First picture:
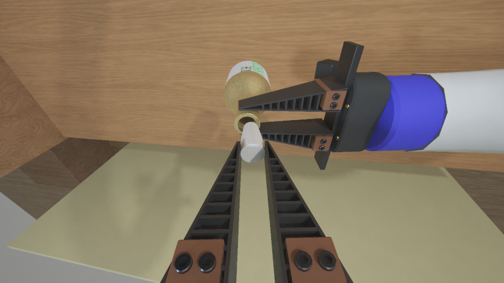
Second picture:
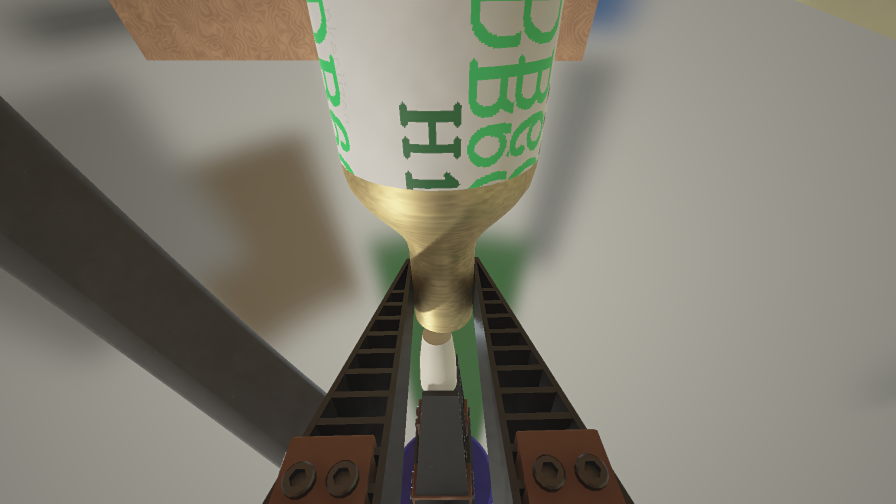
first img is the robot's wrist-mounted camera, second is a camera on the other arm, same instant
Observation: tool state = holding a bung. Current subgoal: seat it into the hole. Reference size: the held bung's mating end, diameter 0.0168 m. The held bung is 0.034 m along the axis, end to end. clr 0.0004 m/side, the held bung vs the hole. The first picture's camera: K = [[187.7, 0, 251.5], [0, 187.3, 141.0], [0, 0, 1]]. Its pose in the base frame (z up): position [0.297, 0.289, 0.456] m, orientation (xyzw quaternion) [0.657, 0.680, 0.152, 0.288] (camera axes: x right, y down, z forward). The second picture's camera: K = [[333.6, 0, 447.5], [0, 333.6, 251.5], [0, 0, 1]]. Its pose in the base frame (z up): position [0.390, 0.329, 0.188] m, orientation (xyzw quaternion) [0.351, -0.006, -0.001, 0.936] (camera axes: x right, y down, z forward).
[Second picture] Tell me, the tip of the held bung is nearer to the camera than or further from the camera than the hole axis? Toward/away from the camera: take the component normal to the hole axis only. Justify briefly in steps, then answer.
The second picture: tip at (436, 333), hole at (443, 311)
The first picture: tip at (250, 128), hole at (247, 125)
Let g be the gap along the axis, d the offset away from the second picture's camera, and s the offset to the right in the second picture
s ≈ -3.2 mm
In the second picture it looks 9.6 mm out along the axis: 0.68 g - 0.73 d - 0.01 s = 9.6
In the first picture it looks 3.2 mm across the axis (right is positive): -1.0 d + 0.01 s = 3.2
Solving: g = 10.6 mm, d = -3.2 mm
So: nearer
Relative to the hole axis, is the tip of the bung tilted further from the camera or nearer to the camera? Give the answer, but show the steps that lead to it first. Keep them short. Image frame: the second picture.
Tip at (436, 333)
30 mm back along its center line: (438, 375)
If it were straight, that would be at (438, 373)
The difference has a component of 2.3 px nearer to the camera
At about 1.83 px/mm, that's 2.3 / 1.83 = 1.3 mm
Its rear end leans asin(1.3 / 30) = 2° that way, so its tip points further from the camera
So: further
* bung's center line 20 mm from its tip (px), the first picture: (251, 142)
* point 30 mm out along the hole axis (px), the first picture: (246, 144)
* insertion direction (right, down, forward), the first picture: [-0.01, -0.59, 0.81]
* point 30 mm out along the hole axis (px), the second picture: (444, 354)
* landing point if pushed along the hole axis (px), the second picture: (436, 317)
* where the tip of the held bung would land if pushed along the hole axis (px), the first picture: (250, 122)
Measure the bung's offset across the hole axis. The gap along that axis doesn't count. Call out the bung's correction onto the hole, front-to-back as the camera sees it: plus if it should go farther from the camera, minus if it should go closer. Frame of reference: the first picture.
+3.2 mm
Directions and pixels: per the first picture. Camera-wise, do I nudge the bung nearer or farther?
farther
